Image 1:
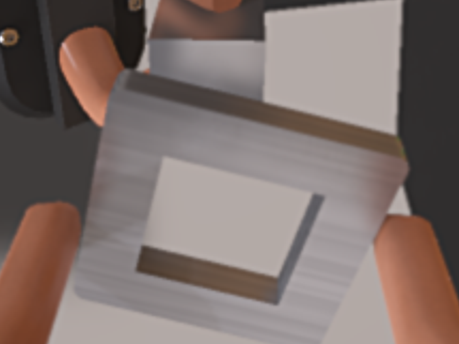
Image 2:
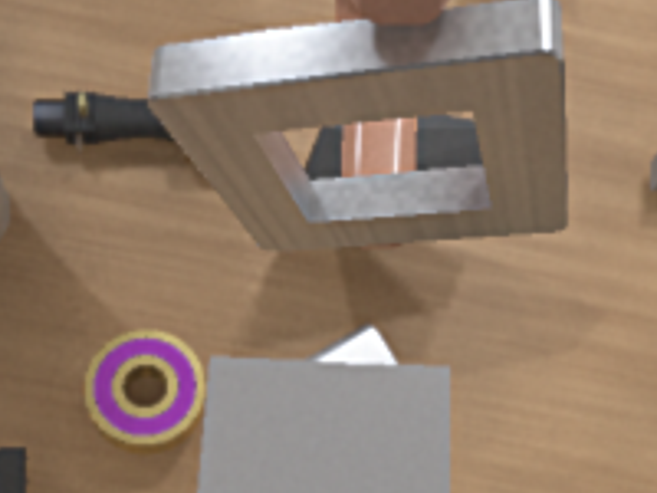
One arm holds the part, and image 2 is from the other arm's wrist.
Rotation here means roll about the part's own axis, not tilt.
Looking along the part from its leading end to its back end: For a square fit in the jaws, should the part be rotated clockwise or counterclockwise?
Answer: clockwise
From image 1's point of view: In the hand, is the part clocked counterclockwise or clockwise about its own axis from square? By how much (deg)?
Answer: 14° clockwise
